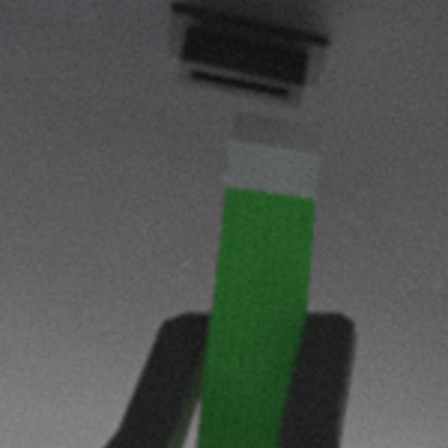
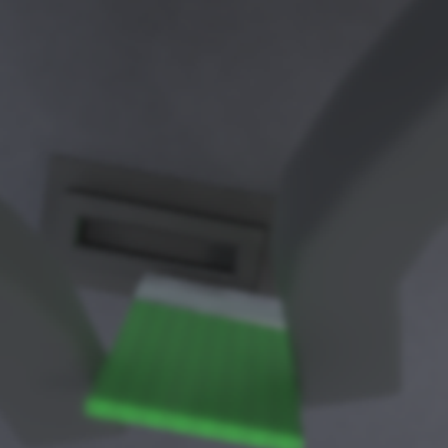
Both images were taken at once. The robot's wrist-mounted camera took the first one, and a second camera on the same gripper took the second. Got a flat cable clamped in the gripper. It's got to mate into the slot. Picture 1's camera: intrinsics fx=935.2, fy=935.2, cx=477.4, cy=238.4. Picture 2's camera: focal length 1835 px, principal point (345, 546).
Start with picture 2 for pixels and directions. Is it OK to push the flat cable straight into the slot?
Not yet. Swing the flat cable's back end 3° left, pivoting on its leading end. Shift the flat cable 5 mm left and 3 mm toward the top of the picture. Then slide it straight in.
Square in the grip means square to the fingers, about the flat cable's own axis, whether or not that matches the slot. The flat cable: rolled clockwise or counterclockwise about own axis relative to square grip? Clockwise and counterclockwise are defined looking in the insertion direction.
clockwise
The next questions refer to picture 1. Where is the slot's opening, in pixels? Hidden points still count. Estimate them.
(241, 85)
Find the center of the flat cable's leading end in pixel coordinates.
(277, 120)
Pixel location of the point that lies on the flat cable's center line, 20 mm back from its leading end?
(263, 271)
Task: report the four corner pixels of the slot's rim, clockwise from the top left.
(193, 70), (289, 91), (287, 99), (192, 79)
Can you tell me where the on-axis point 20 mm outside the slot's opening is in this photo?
(213, 233)
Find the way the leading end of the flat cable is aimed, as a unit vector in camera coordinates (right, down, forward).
[0.00, -0.92, 0.39]
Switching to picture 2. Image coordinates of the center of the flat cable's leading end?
(218, 296)
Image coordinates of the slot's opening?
(157, 247)
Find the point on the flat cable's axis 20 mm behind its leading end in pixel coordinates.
(209, 347)
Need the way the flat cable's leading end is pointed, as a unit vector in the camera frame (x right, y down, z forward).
[-0.04, -0.28, 0.96]
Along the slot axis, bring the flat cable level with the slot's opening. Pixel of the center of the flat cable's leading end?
(220, 292)
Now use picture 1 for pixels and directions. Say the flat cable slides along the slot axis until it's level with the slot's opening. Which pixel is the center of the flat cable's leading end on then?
(280, 104)
